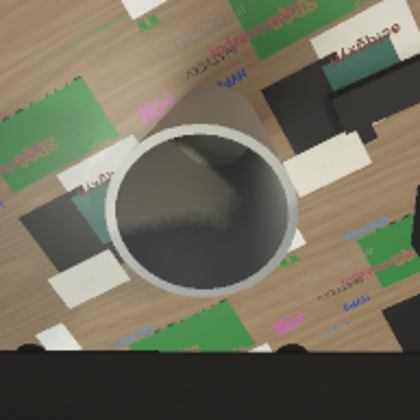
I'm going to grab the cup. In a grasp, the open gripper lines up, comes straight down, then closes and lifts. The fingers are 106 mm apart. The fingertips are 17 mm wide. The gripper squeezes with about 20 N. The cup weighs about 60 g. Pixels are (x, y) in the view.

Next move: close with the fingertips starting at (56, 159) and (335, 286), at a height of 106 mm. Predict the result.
The fingers miss it, and close on air.
